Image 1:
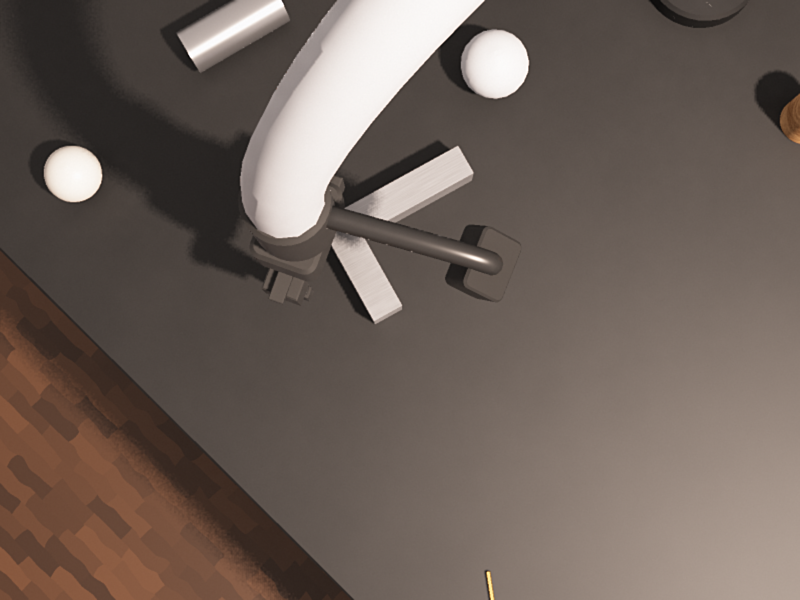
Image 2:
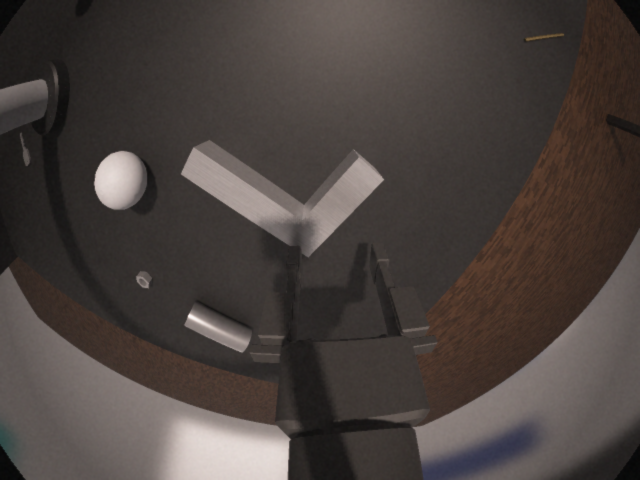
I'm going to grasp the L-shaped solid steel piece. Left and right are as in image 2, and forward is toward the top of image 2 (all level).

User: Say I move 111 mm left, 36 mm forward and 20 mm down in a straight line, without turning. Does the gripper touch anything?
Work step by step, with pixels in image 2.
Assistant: Path of the gripper's tip: (336, 256) to (203, 206)
Height above the table: 32 mm to 12 mm
After 31 mm, a finger hits the L-shaped solid steel piece at (334, 230).
Answer: Yes
